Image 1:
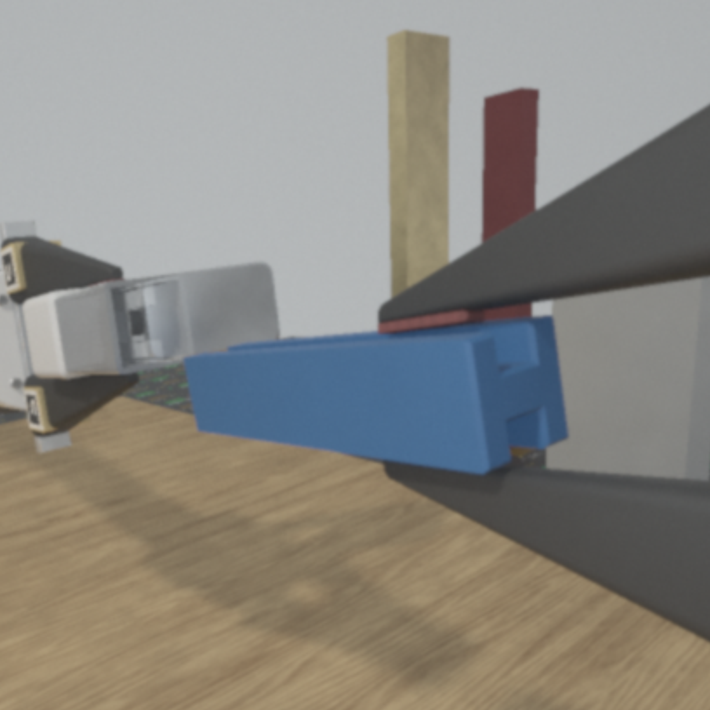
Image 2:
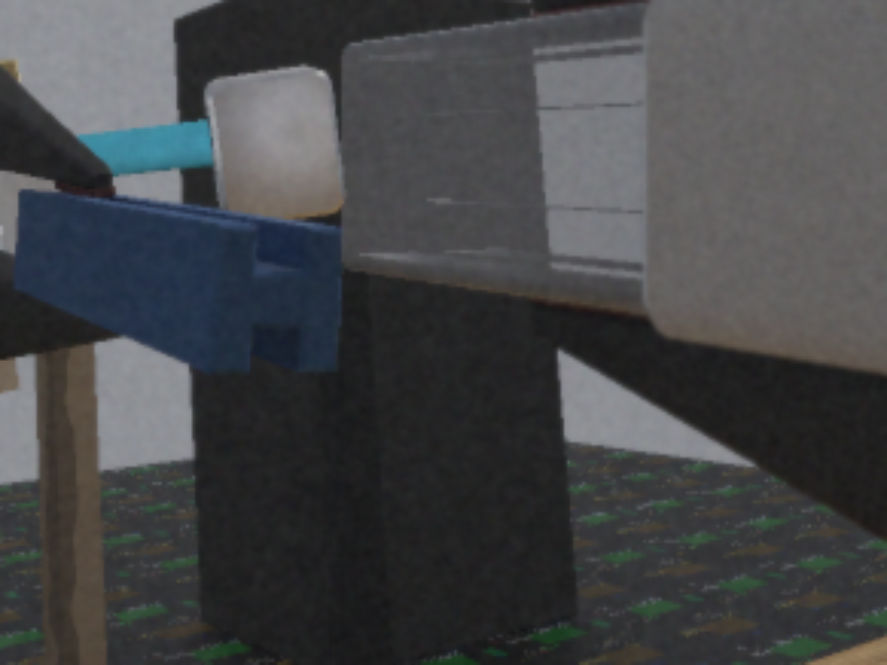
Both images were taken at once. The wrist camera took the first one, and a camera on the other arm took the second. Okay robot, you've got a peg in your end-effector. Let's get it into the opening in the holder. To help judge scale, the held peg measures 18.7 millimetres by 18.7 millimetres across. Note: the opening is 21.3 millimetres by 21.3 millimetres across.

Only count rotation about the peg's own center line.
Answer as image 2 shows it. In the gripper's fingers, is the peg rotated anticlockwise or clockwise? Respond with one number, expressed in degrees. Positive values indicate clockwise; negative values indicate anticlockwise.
11.6
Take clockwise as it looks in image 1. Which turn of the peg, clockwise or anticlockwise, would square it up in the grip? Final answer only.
clockwise
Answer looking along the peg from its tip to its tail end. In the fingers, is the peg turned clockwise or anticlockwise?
clockwise
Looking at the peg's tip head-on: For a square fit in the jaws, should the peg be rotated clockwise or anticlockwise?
anticlockwise
